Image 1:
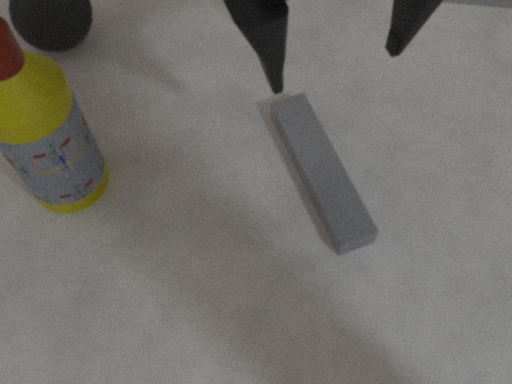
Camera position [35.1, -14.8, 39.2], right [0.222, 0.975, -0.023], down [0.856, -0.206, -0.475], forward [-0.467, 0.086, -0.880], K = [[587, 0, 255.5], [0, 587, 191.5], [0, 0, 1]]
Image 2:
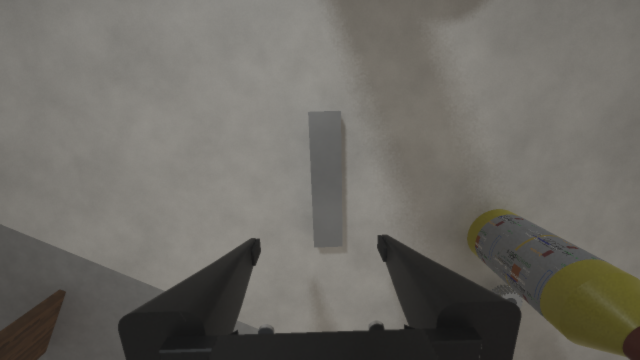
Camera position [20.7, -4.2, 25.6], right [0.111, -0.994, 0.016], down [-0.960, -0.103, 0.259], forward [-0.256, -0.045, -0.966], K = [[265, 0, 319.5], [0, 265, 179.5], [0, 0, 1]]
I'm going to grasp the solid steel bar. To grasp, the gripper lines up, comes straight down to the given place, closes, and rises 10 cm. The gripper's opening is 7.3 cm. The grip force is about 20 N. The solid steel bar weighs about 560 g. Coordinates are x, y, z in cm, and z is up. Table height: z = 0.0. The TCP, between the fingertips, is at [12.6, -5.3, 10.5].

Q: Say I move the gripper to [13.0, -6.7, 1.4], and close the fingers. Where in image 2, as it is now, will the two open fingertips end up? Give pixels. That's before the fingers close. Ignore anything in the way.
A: [293, 195] and [369, 193]

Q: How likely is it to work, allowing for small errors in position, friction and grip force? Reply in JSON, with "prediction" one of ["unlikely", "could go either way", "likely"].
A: {"prediction": "likely"}
